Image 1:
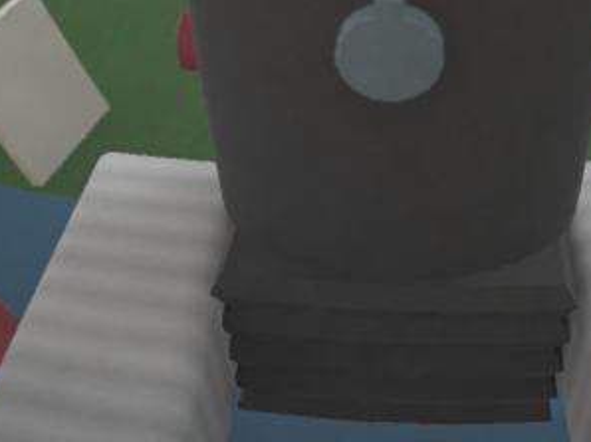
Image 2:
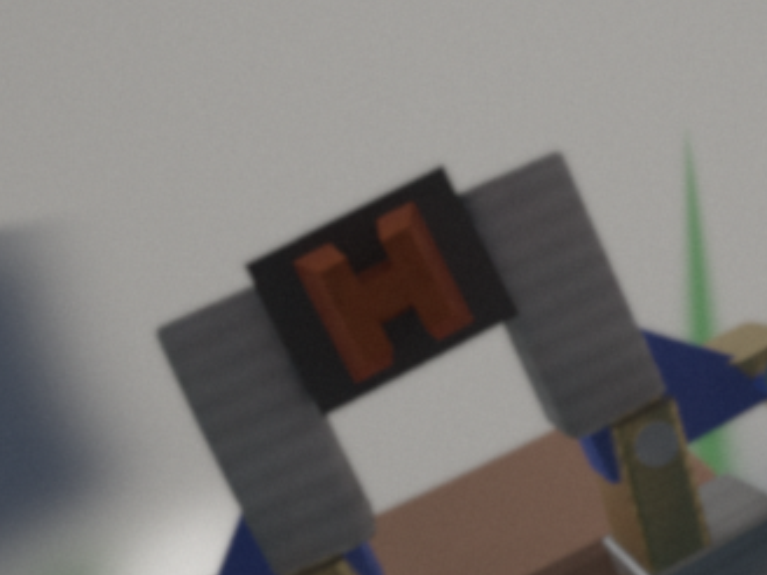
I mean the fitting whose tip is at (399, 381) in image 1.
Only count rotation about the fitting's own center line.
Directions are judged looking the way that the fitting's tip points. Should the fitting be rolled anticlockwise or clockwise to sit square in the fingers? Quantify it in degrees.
Anticlockwise, 3°

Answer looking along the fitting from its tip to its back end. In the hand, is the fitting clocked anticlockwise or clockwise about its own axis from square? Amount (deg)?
Anticlockwise, 3°

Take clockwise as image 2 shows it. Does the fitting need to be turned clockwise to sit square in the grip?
Yes
